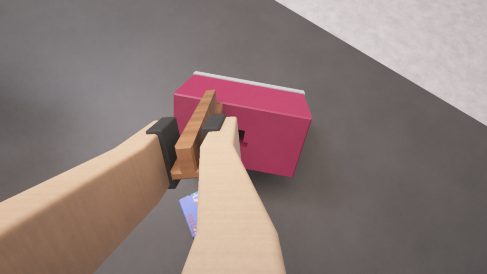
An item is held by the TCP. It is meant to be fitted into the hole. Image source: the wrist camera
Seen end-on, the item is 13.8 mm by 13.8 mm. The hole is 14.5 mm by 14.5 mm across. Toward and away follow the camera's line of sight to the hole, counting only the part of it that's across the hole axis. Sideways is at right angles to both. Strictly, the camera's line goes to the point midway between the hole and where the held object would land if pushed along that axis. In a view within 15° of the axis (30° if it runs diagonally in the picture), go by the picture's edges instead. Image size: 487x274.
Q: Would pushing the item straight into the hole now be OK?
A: Not yet. Swing the item's back end 4° to the left and 8° further from the camera, pivoting on its leading end. Twist it 14° clockwise, as seen from its back end. Shift the item 29.0 mm to the right and 23.0 mm further from the camera. Then guide it straight in.
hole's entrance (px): (239, 138)
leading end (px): (212, 99)
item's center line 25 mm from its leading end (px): (208, 109)
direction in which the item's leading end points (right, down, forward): [-0.02, -0.40, 0.92]
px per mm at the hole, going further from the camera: 1.1
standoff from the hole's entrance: 2.2 mm
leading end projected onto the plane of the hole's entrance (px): (212, 98)
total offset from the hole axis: 37.0 mm
